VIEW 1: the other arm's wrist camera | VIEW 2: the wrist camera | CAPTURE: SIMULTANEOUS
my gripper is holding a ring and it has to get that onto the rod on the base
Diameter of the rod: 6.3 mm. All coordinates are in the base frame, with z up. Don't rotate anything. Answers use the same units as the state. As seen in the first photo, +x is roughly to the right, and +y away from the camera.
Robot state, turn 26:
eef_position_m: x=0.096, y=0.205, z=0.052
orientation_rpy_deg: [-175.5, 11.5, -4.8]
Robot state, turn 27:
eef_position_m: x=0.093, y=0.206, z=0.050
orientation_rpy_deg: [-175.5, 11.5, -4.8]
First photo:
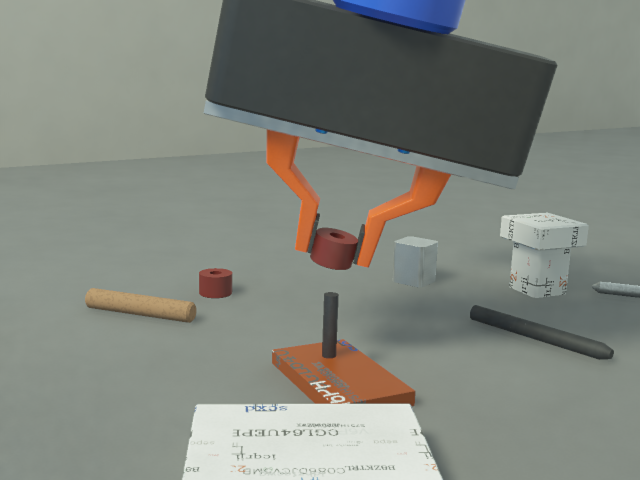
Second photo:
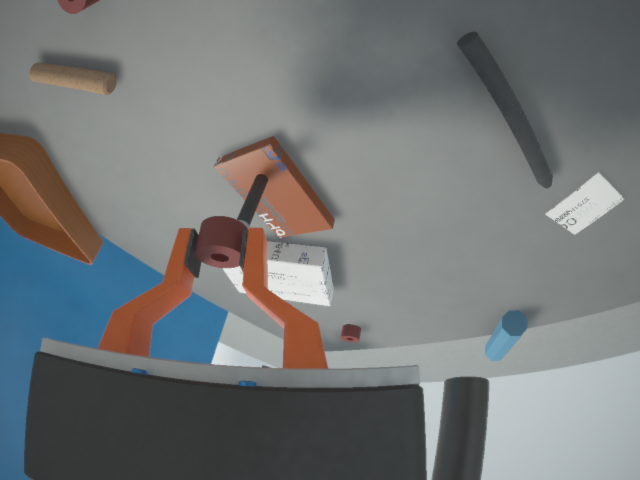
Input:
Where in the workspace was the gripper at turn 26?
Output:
x=0.096, y=0.205, z=0.052
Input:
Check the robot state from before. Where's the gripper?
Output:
x=0.093, y=0.206, z=0.050
